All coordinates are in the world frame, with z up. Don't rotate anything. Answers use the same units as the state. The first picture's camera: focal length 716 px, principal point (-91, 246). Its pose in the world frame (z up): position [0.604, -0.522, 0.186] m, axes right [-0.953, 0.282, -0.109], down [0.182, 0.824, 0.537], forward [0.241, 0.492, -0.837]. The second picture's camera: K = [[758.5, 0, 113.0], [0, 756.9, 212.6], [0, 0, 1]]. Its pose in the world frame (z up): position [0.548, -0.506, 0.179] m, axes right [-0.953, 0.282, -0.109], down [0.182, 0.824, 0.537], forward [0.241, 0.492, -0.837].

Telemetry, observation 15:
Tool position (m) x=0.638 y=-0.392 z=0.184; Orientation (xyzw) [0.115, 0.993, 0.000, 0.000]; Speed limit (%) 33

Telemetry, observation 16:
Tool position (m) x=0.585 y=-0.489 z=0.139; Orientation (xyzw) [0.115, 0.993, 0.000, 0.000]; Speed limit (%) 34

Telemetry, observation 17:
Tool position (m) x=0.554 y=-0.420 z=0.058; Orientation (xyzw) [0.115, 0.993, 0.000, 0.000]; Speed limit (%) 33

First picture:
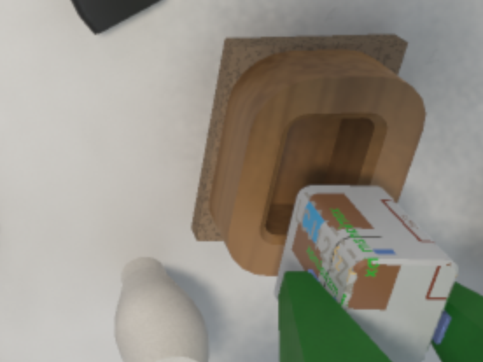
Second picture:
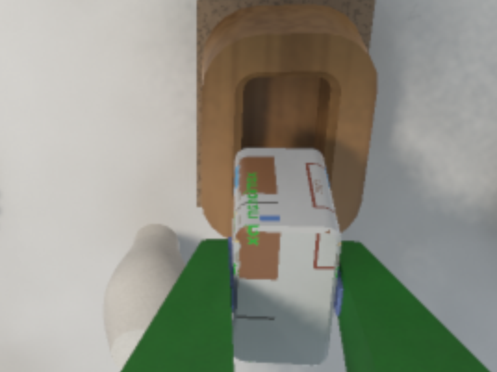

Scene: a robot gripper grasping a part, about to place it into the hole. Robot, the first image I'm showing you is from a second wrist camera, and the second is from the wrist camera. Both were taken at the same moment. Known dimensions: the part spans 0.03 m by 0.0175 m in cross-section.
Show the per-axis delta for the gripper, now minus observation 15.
x=-0.084 y=-0.028 z=-0.126
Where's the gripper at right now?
x=0.554 y=-0.420 z=0.058
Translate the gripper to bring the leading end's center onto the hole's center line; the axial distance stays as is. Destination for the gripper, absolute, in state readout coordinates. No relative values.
x=0.550 y=-0.427 z=0.058
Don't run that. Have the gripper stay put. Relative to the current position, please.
x=0.000 y=0.000 z=0.000
